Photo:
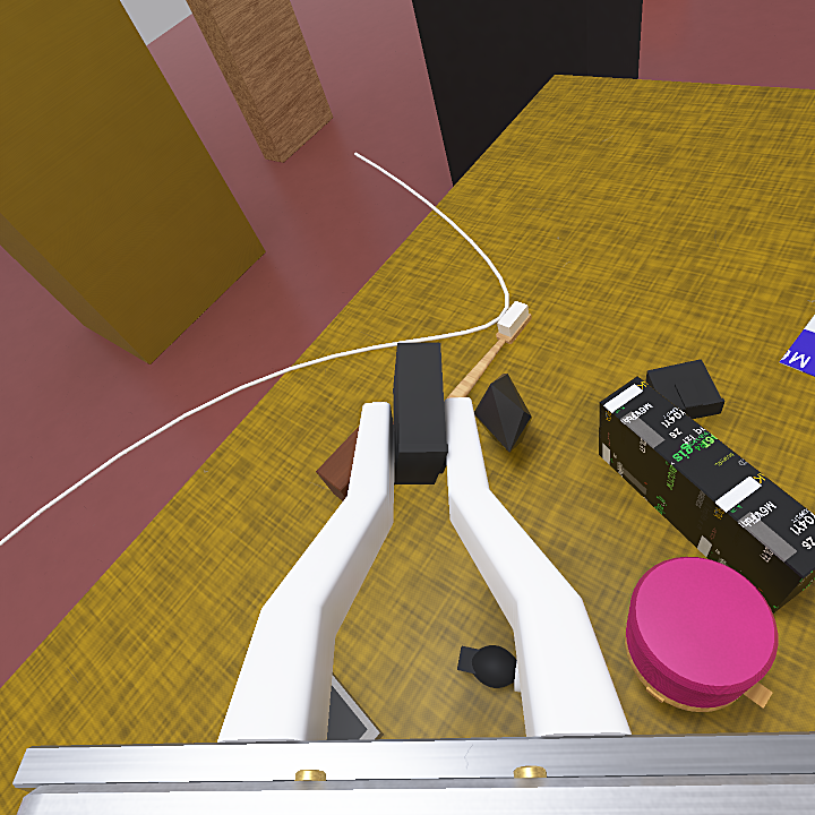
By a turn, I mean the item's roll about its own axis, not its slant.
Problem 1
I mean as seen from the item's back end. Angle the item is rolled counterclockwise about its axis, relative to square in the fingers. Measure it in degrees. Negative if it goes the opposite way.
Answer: -8

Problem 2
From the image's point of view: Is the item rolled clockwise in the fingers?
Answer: Yes

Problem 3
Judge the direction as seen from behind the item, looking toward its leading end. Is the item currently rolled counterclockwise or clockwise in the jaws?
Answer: Clockwise

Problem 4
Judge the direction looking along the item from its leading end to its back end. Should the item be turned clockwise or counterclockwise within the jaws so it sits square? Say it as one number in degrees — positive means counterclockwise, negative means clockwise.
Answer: -8
